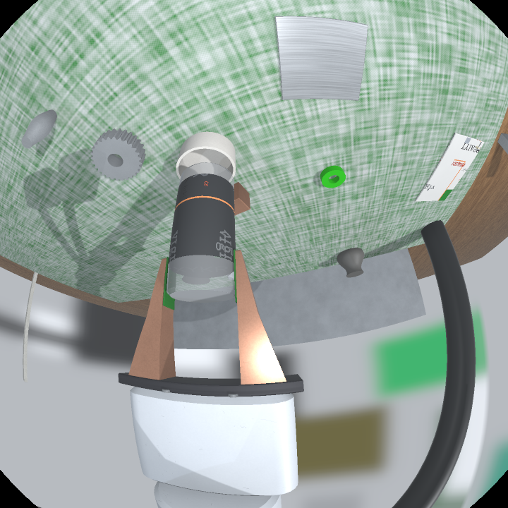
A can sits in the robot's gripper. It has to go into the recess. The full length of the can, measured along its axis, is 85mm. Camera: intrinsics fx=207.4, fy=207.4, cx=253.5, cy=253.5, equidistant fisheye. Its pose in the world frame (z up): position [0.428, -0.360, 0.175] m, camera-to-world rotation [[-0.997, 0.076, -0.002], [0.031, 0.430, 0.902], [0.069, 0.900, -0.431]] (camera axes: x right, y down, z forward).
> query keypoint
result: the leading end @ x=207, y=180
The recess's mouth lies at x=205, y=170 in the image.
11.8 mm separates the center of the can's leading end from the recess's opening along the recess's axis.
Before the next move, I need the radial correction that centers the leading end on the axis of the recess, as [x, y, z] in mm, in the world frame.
[2.2, 0.4, 0.0]
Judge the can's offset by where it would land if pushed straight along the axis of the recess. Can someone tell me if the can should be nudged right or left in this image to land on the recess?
It should be nudged left.
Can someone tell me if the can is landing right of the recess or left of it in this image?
It's landing right of it.
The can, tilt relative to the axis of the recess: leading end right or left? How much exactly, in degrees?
Left, 1°
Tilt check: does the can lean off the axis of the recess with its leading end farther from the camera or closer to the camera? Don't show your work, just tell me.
Closer
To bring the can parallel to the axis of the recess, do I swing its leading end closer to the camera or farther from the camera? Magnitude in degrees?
Farther, 3°
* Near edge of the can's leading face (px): x=209, y=162
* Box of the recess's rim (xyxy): [178, 148, 233, 189]
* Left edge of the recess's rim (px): x=178, y=168
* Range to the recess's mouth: 16.7 cm
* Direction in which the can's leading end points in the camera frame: [-0.07, -0.92, 0.39]
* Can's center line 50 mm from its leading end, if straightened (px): x=202, y=238
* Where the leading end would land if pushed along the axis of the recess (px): x=208, y=169
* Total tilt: 3°
